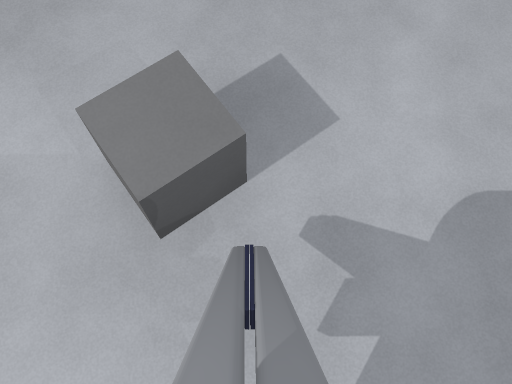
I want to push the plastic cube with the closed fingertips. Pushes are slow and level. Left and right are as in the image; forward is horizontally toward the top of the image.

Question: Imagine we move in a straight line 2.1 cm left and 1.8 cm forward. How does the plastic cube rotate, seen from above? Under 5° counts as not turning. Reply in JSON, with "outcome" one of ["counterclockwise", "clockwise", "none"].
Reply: {"outcome": "clockwise"}

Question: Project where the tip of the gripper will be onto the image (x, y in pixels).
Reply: [170, 186]
